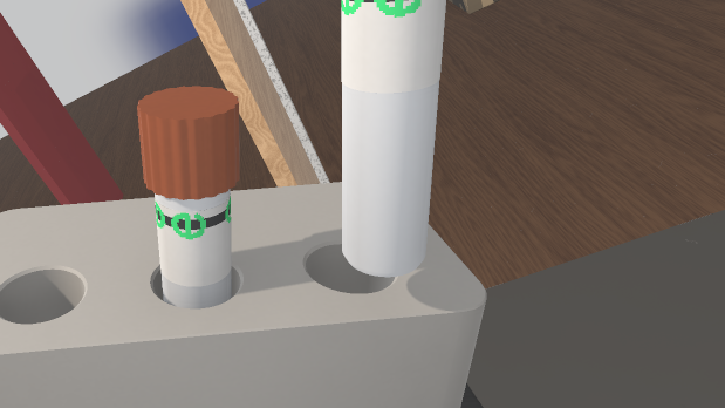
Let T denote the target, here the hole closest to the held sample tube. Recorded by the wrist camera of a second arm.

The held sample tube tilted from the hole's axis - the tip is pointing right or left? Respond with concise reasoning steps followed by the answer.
Tip at (382, 255)
20 mm back along its center line: (388, 105)
If it were straight, that would be at (402, 105)
The difference has a component of 13.8 px left
At about 9.58 px/mm, that's 13.8 / 9.58 = 1.4 mm
Its tail end leans asin(1.4 / 20) = 4° that way, so its tip points right
Answer: right

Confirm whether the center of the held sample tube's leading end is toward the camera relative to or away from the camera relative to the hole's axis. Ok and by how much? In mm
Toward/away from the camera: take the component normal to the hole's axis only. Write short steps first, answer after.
Tip at (382, 255), hole at (350, 265)
Gap along the axis ≈ 7.2 mm
Pushed straight in, it lands at (376, 301)
Its miss has a component of 31.6 px toward the camera
Scale that way ≈ 4.23 px/mm
Offset = 31.6 / 4.23 = 7.5 mm
Answer: toward, 7.5 mm

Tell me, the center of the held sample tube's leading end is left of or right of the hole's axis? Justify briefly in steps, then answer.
Tip at (382, 255), hole at (350, 265)
Gap along the axis ≈ 7.2 mm
Pushed straight in, it lands at (376, 301)
Its miss has a component of 30.6 px right
Scale that way ≈ 7.59 px/mm
Offset = 30.6 / 7.59 = 4.0 mm
Answer: right

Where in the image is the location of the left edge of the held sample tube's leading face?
(345, 252)

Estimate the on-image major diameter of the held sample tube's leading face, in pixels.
75 px

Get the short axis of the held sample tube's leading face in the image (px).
40 px
